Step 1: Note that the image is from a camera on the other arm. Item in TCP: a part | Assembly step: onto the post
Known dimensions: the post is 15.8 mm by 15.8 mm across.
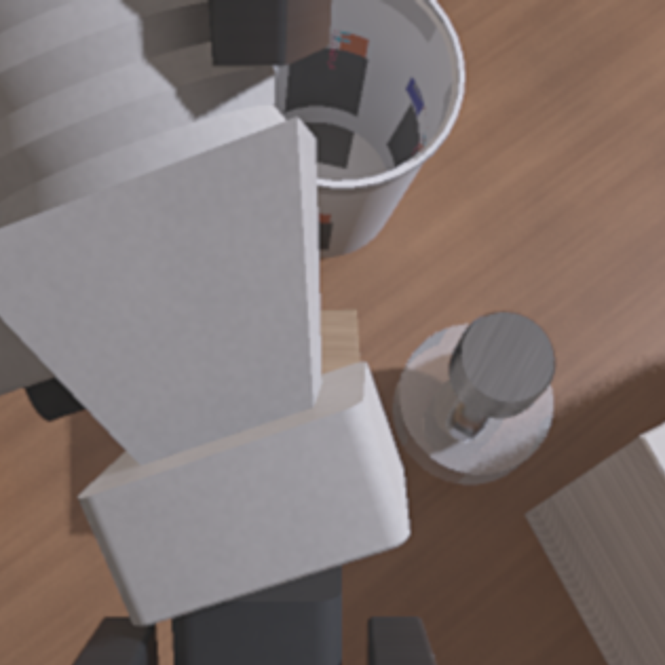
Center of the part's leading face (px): [281, 541]
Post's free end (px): [260, 571]
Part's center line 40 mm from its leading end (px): [114, 104]
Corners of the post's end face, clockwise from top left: [190, 544], [342, 544], [341, 601], [164, 601]
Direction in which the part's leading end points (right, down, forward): [0.33, 0.91, 0.26]
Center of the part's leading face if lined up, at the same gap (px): [259, 530]
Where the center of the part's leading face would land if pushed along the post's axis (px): [282, 583]
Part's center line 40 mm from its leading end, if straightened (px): [272, 74]
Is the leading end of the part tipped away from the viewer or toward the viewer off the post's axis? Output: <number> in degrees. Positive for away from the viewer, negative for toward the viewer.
-2
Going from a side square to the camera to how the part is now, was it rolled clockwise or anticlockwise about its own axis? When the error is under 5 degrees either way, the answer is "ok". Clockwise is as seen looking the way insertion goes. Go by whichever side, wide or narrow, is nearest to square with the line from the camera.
Clockwise
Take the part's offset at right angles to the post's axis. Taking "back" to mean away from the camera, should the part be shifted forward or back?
back
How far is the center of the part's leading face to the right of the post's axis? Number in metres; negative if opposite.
0.0020
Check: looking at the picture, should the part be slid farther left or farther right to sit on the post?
Farther left
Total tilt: 19 degrees
